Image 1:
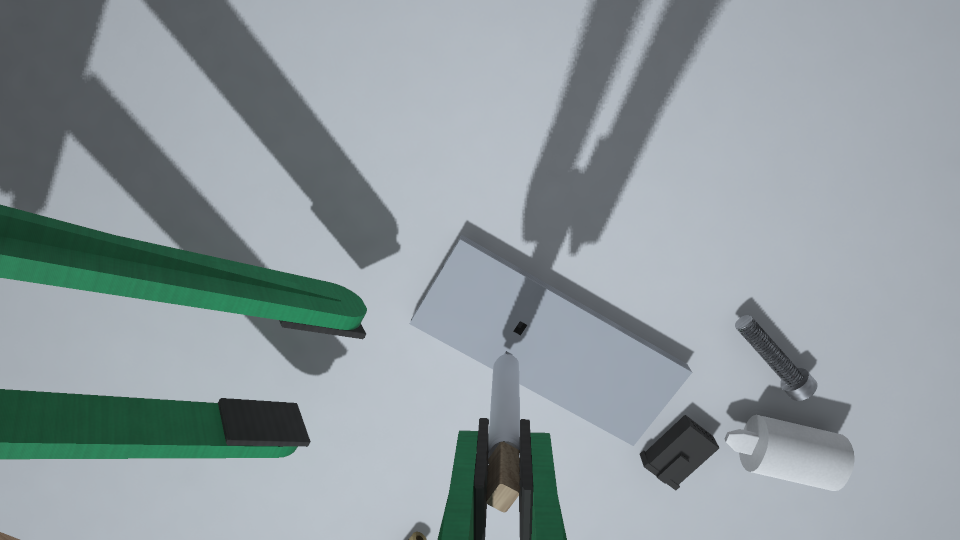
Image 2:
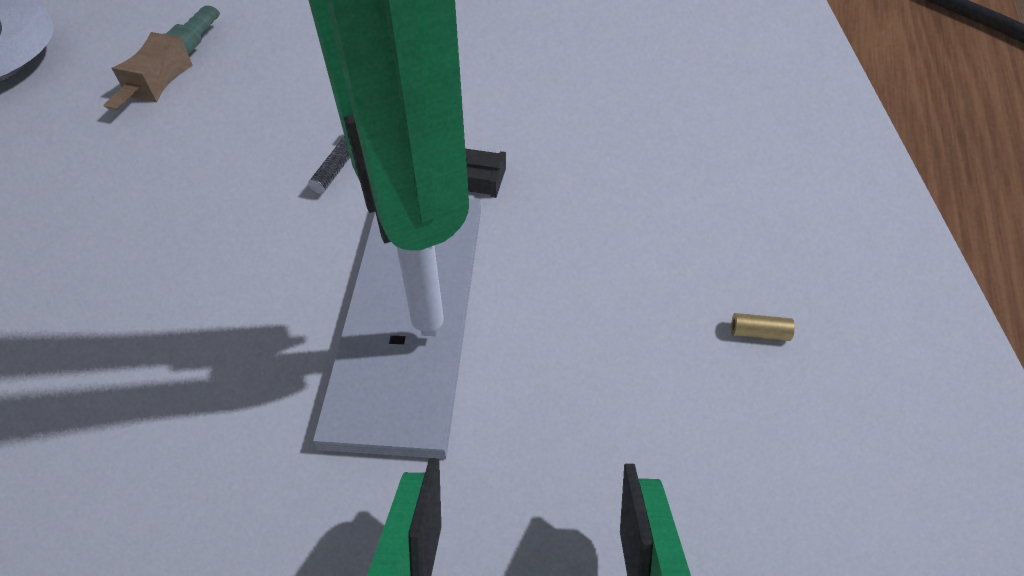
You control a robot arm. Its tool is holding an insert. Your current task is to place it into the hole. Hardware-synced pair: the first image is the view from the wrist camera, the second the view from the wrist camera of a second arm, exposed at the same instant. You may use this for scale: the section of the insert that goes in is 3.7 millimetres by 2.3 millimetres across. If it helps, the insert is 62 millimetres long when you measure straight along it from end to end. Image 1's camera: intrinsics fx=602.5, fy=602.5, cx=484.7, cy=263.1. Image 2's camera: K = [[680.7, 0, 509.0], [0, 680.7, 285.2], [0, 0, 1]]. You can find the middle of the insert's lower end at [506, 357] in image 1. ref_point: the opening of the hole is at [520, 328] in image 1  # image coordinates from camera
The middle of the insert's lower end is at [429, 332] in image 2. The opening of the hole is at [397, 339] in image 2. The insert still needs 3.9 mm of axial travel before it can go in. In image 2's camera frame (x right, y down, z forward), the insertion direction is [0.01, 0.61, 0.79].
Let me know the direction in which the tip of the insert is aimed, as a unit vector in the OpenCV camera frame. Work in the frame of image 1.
[0.04, -0.33, 0.94]
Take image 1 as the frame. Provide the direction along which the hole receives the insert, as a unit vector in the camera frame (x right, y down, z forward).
[0.04, -0.32, 0.95]
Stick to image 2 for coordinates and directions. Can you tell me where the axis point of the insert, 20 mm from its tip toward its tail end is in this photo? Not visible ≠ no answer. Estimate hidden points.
[421, 285]
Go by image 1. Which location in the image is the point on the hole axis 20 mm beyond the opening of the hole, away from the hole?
[521, 358]
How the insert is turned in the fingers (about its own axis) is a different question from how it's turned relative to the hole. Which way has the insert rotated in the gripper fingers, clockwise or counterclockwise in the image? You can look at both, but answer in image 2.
Clockwise
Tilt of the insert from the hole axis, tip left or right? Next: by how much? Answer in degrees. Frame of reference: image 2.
Left, 1°
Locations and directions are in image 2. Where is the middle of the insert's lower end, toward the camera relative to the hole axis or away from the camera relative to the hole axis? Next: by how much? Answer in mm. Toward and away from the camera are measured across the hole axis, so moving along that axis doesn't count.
Toward, 2.6 mm
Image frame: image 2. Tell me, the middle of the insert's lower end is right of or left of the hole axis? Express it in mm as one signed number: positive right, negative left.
8.6
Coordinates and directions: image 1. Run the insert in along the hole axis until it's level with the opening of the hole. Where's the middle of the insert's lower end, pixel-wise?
[506, 351]
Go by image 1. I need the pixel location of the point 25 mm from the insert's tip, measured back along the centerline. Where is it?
[505, 401]
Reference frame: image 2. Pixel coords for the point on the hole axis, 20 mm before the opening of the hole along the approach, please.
[385, 294]
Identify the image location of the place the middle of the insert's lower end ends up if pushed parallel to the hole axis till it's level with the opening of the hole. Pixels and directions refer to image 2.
[431, 340]
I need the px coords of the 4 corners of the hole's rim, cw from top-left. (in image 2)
[390, 335], [405, 336], [403, 344], [389, 343]
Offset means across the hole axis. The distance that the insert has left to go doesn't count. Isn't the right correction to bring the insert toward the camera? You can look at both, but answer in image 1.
Yes
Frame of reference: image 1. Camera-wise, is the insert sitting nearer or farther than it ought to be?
farther
